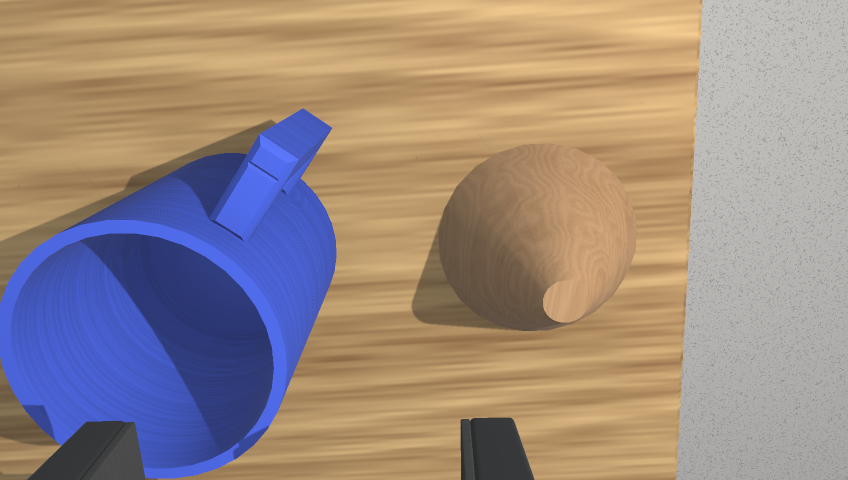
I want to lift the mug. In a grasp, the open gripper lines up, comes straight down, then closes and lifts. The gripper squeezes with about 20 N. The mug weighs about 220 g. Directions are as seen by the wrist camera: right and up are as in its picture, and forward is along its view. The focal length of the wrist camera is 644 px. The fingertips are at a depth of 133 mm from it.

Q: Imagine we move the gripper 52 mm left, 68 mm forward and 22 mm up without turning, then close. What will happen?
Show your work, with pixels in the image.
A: Open fingertips: (72, 315) and (281, 312)
Their height above the table: 63 mm
Way in: a finger hits the mug at (16, 389).
Answer: A finger hits the mug on the way in.

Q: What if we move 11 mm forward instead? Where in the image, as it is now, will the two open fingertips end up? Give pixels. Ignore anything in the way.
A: (164, 443) and (457, 441)

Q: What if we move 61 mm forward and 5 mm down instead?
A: (231, 406) and (449, 404)
